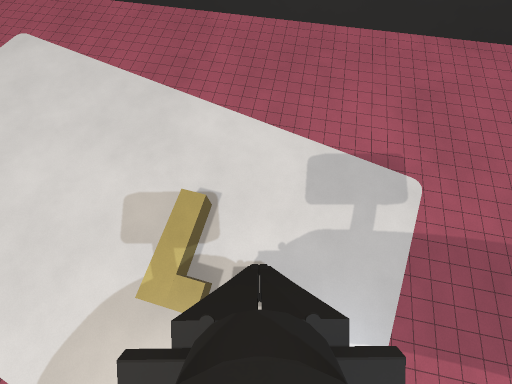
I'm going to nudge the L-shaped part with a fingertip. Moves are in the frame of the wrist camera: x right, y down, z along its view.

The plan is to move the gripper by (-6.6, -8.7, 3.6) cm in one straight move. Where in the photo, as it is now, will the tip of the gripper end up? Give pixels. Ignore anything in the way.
(180, 157)

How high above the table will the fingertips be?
0.7 cm

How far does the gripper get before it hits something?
About 5.2 cm
